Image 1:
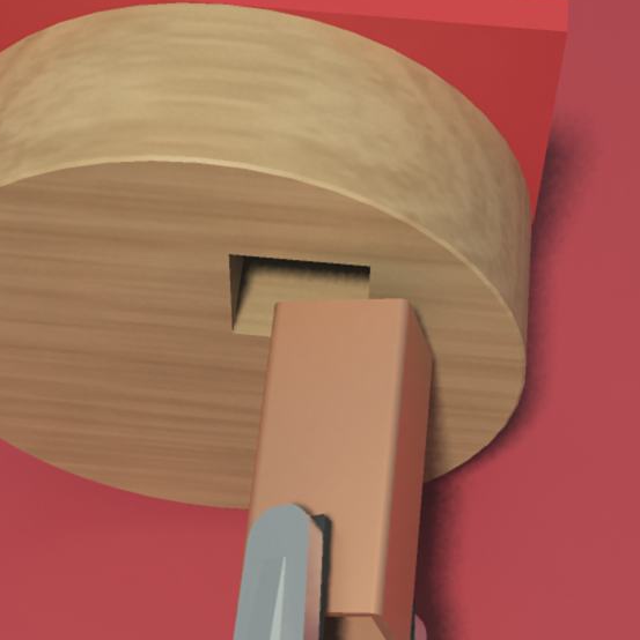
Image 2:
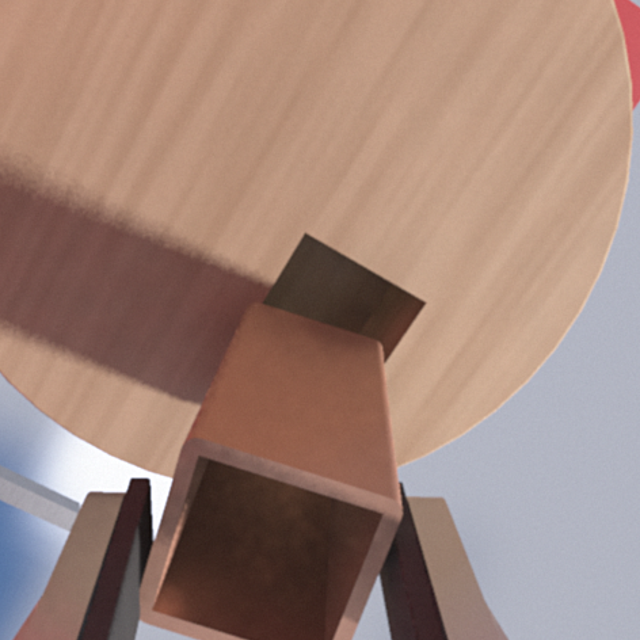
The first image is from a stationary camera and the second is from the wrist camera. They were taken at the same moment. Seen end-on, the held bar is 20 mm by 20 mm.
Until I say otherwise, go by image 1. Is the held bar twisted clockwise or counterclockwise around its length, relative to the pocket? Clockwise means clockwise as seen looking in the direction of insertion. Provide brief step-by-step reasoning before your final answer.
Across its tip, its midline runs from (289, 333) to (421, 331)
Matched to the pocket, that would run from (287, 326) to (422, 338)
So it's rolled about 14° counterclockwise
Answer: counterclockwise
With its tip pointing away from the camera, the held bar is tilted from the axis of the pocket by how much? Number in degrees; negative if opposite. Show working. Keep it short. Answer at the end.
If it were straight, the held bar would be seen about 56° from end-on
It's seen about 63° from end-on
Its rear end leans 63 - 56 = 7° away from the camera, so its tip points toward the camera
Answer: -7
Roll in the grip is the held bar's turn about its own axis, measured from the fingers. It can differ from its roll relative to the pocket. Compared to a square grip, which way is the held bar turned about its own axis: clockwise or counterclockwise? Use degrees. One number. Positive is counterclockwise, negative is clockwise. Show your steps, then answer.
Across its tip, its midline runs from (289, 333) to (421, 331)
Square in the fingers, that would run from (296, 342) to (415, 322)
So it's rolled about 16° clockwise
Answer: -16
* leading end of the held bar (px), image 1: (355, 332)
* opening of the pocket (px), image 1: (299, 300)
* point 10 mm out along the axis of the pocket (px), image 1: (292, 356)
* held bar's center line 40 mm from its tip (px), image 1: (328, 591)
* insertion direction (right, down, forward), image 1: [0.09, -0.82, 0.57]
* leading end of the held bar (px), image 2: (295, 384)
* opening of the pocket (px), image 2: (329, 327)
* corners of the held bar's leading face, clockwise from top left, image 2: (248, 299), (385, 342), (340, 465), (211, 424)
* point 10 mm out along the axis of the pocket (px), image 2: (334, 352)
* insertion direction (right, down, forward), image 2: [-0.01, -0.37, 0.93]
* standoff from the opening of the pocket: 4.4 mm
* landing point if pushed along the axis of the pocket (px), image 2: (294, 372)
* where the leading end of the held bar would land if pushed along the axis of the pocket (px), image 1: (357, 308)
